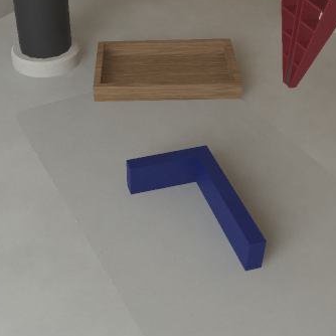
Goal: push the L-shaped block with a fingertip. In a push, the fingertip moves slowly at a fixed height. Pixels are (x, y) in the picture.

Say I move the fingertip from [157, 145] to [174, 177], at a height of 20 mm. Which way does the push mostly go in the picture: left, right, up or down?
down

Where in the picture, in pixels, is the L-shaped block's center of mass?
[202, 192]

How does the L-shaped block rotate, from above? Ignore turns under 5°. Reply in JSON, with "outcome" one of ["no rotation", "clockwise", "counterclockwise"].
{"outcome": "counterclockwise"}
